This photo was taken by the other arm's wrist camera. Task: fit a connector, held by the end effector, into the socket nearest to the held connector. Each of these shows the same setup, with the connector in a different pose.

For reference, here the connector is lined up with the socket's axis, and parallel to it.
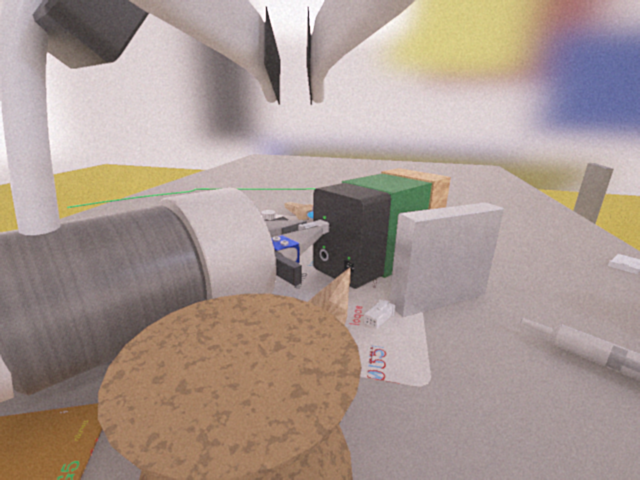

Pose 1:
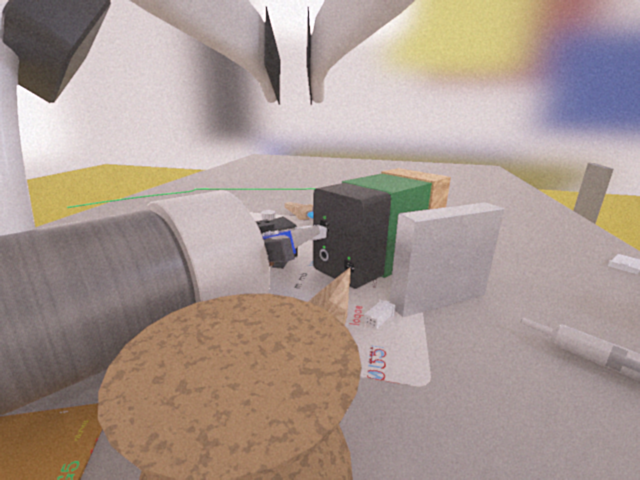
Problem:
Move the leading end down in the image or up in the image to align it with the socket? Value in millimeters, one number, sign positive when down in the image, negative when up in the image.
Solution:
-3
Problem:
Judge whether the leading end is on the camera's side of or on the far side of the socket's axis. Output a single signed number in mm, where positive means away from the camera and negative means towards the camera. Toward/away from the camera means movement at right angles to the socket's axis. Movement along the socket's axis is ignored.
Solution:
-5
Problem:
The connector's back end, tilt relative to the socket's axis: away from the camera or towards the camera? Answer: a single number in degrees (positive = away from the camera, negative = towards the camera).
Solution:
-3
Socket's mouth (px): (324, 225)
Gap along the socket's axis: 9 mm

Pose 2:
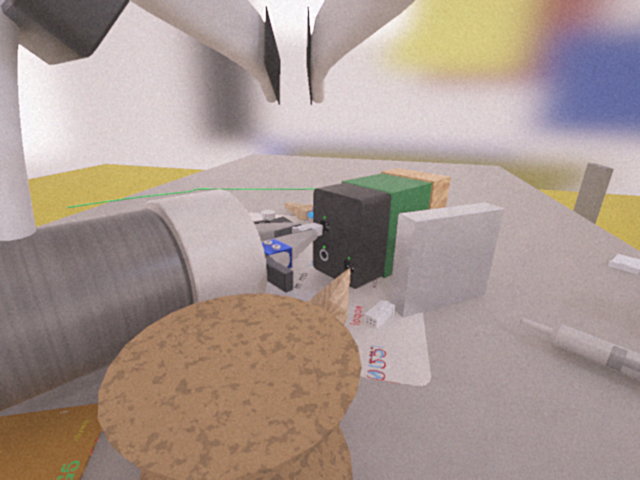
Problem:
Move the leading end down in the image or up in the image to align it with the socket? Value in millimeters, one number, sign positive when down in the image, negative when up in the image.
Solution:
-1
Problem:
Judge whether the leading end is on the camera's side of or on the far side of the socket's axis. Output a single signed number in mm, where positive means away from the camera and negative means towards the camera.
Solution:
-1
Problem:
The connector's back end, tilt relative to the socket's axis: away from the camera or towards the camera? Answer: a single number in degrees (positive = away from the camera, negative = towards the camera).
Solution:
-6
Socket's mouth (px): (324, 225)
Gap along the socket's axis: 9 mm

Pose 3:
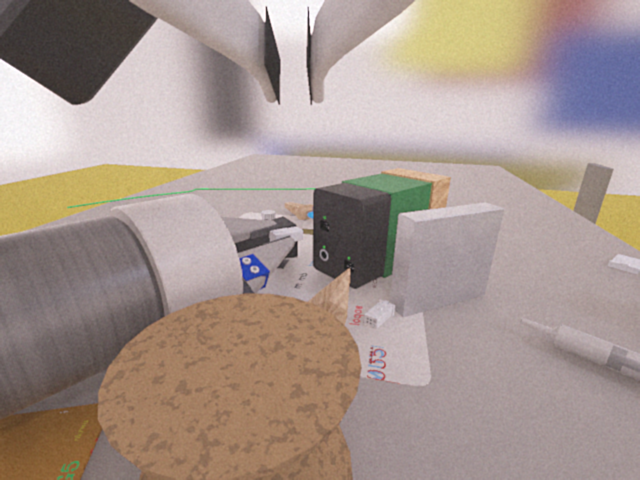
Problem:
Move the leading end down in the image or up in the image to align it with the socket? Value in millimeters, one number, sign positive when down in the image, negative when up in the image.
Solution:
0
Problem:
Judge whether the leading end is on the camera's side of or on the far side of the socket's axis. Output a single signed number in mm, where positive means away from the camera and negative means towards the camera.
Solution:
0
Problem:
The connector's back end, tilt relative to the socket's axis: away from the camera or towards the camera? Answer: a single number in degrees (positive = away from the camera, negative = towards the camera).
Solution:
11
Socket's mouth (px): (324, 225)
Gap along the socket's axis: 25 mm

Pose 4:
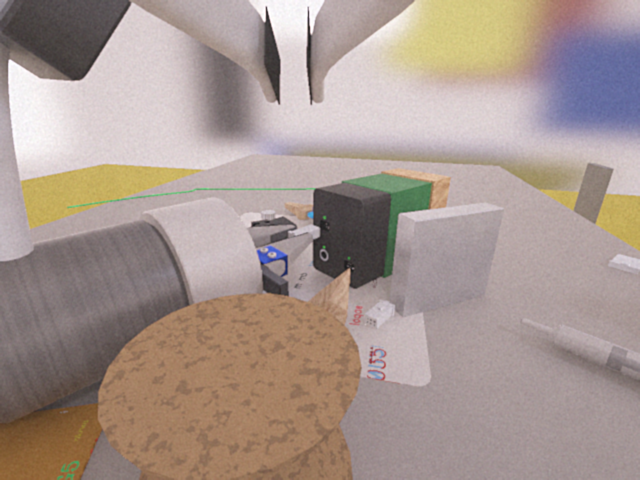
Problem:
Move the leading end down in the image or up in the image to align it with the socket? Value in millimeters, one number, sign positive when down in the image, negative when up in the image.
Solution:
-1
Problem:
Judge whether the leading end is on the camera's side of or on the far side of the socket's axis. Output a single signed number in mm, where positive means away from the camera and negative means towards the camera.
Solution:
1
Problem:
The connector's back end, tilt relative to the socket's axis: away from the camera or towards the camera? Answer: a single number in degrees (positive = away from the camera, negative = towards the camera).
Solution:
1
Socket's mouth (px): (324, 225)
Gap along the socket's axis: 10 mm

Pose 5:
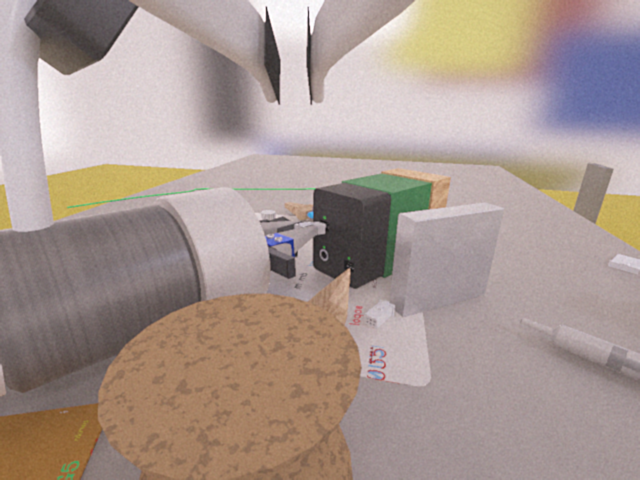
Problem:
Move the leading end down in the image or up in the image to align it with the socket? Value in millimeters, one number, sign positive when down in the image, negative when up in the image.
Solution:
-1
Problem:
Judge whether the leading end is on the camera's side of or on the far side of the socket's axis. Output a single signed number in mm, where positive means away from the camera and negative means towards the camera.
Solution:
2
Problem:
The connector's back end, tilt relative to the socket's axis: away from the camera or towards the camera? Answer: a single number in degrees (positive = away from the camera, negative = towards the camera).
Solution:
2
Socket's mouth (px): (324, 225)
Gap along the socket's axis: 2 mm
